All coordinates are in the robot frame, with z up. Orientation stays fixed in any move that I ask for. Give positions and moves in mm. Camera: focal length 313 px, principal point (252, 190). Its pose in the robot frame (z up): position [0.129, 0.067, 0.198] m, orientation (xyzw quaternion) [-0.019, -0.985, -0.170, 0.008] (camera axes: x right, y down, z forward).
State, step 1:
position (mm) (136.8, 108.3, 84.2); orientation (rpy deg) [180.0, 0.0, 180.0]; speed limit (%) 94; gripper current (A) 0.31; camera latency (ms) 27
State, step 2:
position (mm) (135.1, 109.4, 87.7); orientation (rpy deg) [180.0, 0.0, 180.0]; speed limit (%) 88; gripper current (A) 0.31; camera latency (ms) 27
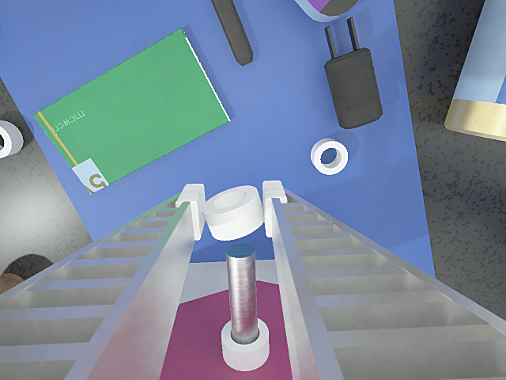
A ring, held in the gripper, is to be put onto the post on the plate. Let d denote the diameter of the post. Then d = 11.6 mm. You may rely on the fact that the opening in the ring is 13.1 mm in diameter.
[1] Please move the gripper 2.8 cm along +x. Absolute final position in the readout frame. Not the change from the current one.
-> (163.1, 109.4, 87.7)
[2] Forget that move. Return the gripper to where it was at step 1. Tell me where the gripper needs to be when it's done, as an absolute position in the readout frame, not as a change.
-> (136.8, 108.3, 84.2)
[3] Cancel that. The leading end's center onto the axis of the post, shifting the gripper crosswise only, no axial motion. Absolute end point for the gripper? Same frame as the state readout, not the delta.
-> (135.3, 109.4, 82.8)
